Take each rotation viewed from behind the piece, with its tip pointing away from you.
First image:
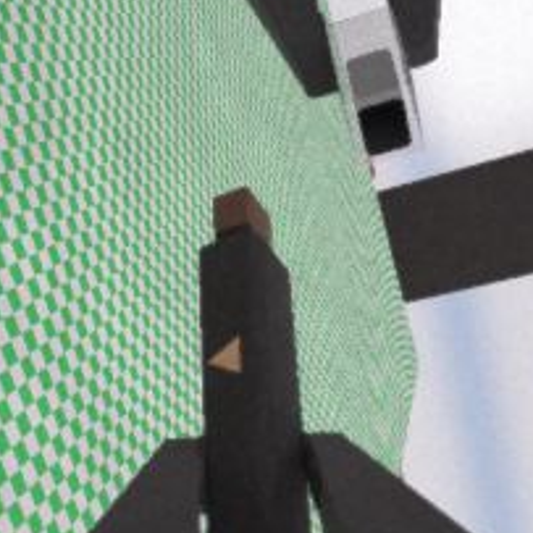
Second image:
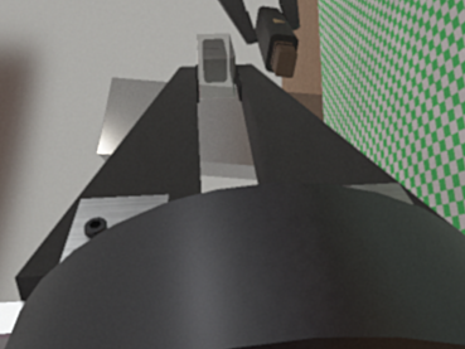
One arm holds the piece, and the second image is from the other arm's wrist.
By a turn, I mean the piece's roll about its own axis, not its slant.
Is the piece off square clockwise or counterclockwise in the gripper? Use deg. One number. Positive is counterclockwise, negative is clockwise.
27
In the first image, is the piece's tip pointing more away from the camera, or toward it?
away
